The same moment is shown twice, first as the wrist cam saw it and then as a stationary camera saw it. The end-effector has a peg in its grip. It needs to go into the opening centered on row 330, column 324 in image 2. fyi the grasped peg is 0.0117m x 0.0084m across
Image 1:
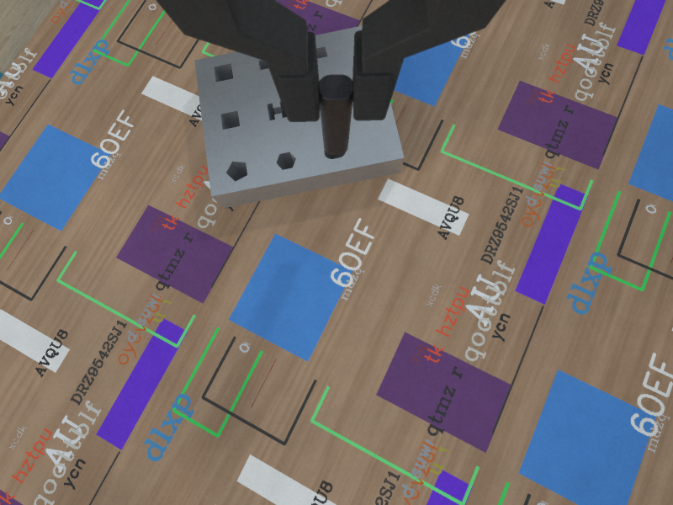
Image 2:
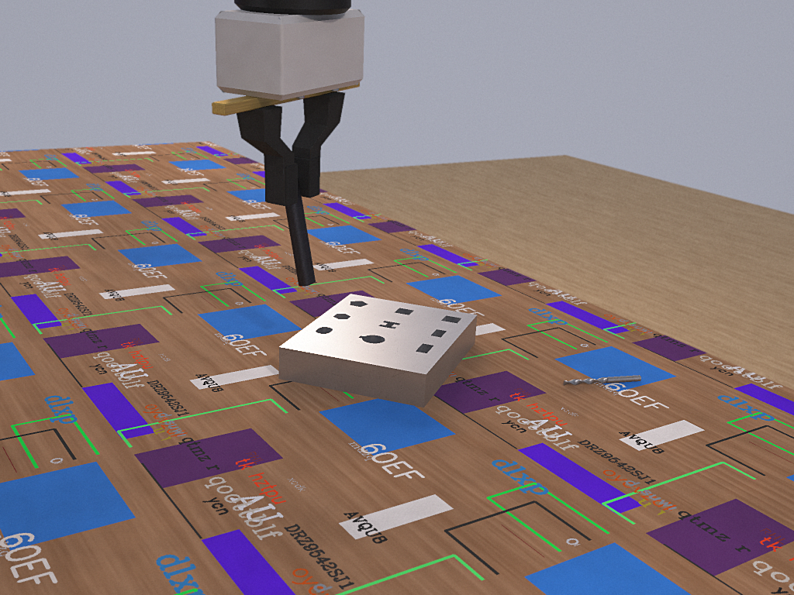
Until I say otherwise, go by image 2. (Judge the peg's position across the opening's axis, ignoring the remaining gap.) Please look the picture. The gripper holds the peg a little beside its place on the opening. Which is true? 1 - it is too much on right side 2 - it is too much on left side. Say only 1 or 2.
2
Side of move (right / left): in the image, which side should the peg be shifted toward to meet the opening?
Right
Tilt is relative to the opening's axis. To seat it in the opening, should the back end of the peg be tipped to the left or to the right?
right
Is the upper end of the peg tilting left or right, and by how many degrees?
Left, 11 degrees
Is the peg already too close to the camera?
No
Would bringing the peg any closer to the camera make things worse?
No
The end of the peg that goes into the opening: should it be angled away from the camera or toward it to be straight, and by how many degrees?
Away from the camera, 3°
